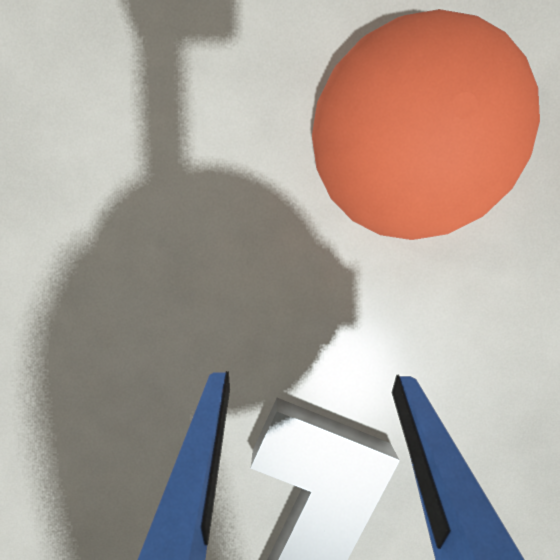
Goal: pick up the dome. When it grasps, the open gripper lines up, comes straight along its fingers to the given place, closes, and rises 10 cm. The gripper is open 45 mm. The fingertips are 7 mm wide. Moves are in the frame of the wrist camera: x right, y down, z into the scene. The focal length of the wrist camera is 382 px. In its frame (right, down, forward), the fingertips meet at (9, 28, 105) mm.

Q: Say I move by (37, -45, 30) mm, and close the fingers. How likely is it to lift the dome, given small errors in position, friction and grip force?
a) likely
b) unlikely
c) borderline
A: b
